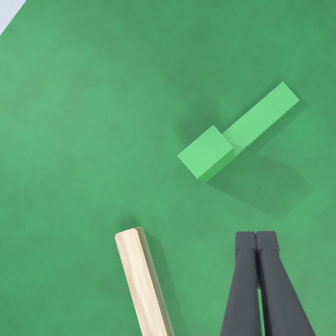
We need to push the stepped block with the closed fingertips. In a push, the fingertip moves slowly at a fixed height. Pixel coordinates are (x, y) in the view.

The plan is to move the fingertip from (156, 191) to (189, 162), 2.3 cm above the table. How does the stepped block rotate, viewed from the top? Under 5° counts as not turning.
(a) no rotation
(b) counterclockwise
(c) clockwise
a
